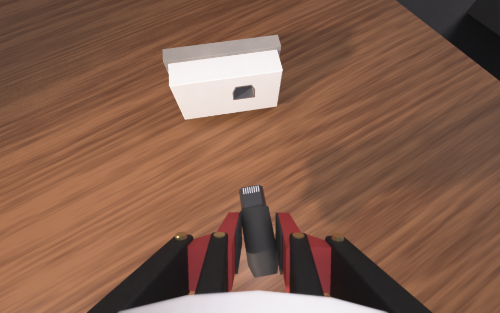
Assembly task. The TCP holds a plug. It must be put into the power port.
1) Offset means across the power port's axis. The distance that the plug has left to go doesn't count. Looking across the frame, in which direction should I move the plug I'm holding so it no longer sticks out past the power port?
To the right.
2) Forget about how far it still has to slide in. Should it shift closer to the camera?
No
